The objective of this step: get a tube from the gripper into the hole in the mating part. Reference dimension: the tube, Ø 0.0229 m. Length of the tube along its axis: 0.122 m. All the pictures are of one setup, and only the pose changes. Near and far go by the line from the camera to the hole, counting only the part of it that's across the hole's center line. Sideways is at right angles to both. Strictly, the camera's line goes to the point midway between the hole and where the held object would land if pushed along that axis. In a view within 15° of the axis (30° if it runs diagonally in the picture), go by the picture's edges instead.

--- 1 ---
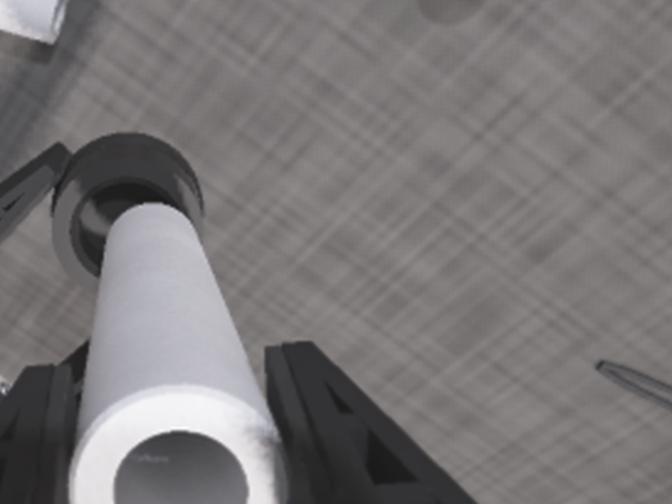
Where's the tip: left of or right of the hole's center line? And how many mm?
6 mm right
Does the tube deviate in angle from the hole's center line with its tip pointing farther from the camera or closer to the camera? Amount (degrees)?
8° farther
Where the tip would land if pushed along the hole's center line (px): (151, 244)

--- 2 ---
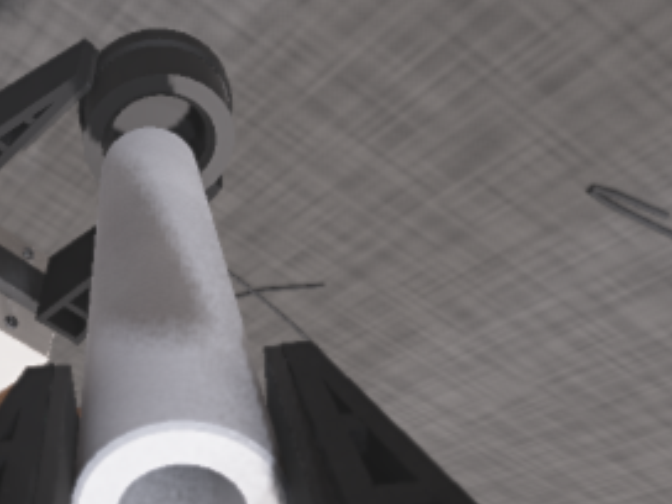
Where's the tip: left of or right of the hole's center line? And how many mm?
3 mm left
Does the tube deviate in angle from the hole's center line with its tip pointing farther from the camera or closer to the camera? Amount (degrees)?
16° farther
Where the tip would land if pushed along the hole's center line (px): (146, 145)

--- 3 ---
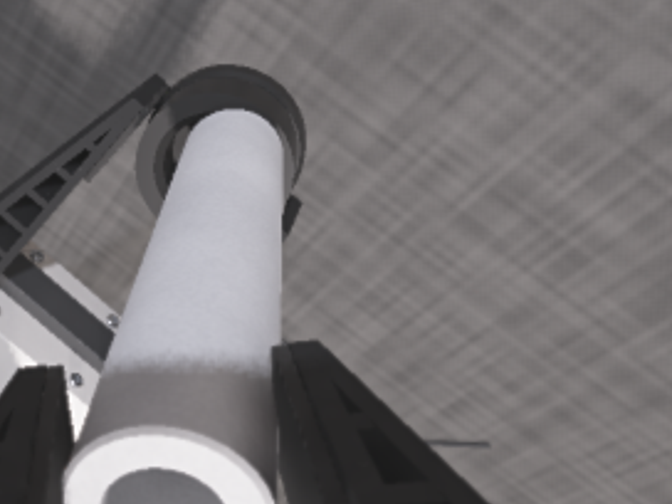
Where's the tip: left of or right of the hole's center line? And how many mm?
3 mm right
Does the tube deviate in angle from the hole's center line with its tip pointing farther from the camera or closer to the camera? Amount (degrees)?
2° farther
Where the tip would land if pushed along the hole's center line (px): (233, 155)

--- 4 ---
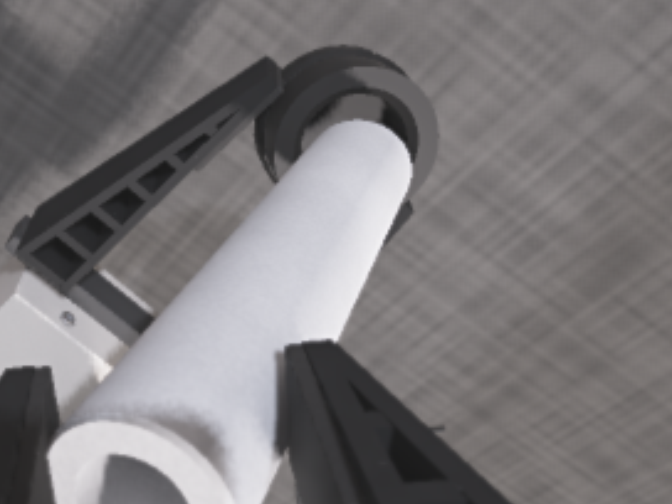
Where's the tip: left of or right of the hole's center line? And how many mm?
2 mm left
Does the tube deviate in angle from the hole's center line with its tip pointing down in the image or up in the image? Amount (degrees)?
2° up
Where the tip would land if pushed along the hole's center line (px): (343, 156)

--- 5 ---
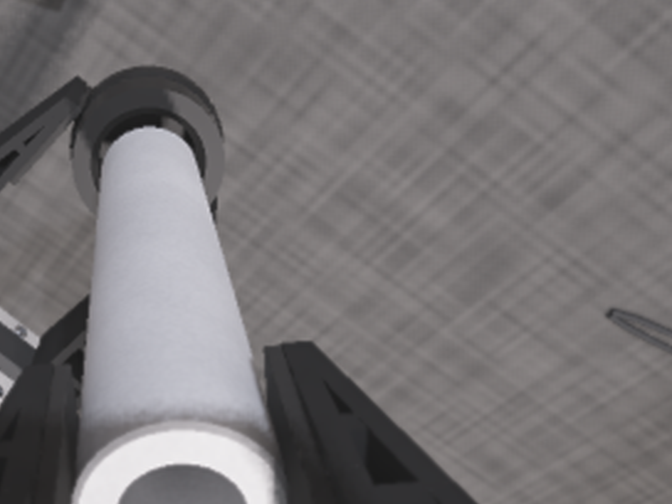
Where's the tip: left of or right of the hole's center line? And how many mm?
0 mm
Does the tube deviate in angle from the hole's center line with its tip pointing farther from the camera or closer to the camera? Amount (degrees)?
0°
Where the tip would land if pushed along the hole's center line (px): (148, 164)

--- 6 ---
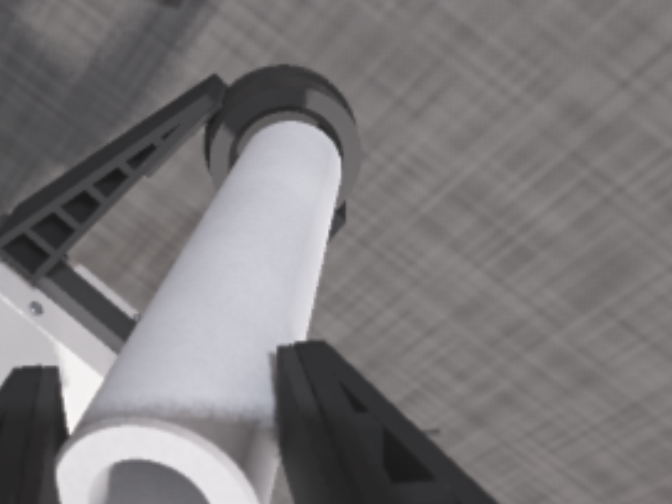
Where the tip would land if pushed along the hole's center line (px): (281, 145)

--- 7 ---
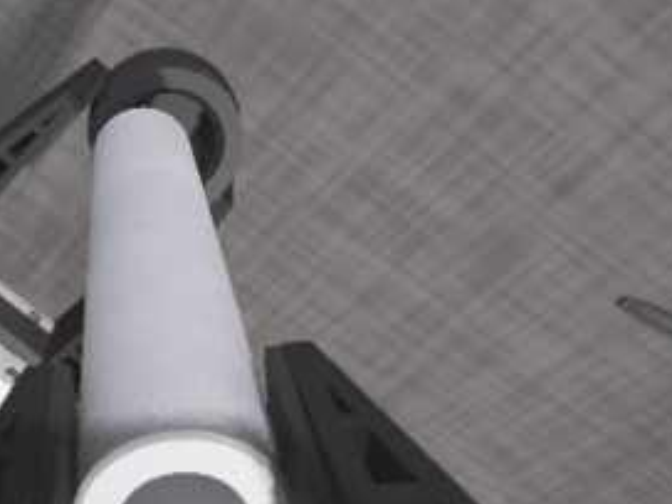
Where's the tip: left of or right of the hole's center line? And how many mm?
6 mm left
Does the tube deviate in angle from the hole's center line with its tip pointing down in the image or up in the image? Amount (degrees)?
3° up
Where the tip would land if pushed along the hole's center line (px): (141, 143)

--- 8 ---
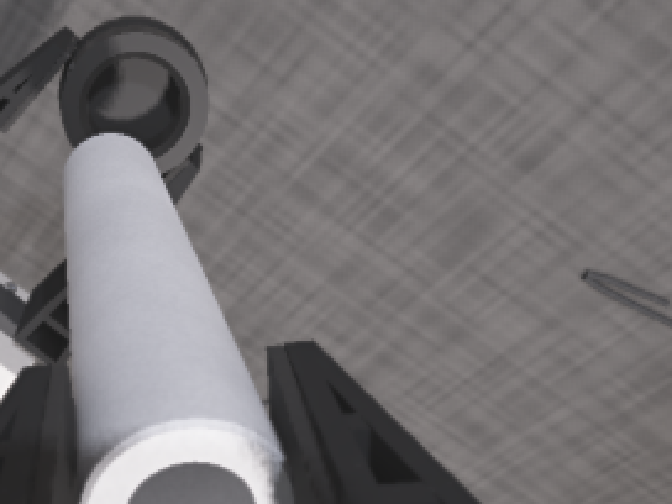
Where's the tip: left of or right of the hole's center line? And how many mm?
6 mm left
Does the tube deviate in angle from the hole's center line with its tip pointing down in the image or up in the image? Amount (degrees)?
1° down
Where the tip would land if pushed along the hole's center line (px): (109, 157)
